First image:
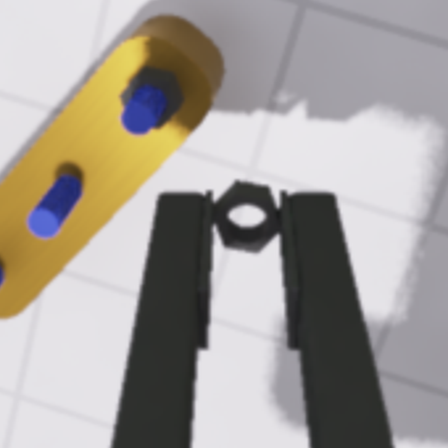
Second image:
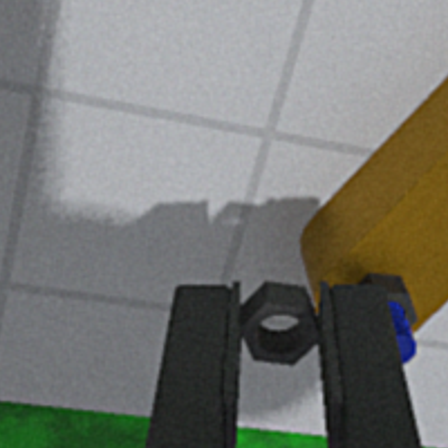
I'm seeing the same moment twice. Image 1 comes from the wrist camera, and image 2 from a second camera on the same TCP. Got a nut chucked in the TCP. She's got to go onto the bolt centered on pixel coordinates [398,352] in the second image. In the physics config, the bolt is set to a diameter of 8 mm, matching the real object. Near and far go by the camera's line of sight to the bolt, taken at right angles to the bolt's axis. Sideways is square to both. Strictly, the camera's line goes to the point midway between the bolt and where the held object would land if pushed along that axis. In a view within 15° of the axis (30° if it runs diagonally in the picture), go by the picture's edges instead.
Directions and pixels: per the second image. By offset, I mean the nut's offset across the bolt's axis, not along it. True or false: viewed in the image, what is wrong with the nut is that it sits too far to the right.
False

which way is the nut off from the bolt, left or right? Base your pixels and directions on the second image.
left

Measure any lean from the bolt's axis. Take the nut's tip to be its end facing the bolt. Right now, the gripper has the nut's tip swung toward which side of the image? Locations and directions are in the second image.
Right

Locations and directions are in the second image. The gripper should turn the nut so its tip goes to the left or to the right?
So the tip goes to the left.

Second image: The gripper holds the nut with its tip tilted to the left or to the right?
The tip is tilted to the right.

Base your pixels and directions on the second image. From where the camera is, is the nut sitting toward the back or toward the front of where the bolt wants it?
front

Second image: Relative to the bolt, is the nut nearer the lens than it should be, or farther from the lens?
Nearer

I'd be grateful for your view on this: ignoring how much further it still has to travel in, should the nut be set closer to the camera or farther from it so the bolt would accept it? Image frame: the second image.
farther
